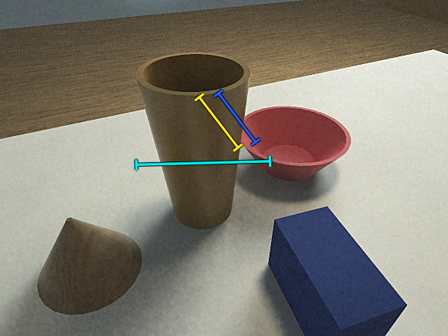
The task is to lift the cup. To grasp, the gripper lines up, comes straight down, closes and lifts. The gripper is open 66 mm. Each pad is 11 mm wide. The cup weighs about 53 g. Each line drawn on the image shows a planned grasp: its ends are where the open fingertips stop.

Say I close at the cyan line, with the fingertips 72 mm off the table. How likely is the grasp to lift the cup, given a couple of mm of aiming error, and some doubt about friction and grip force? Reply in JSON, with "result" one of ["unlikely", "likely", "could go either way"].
{"result": "unlikely"}
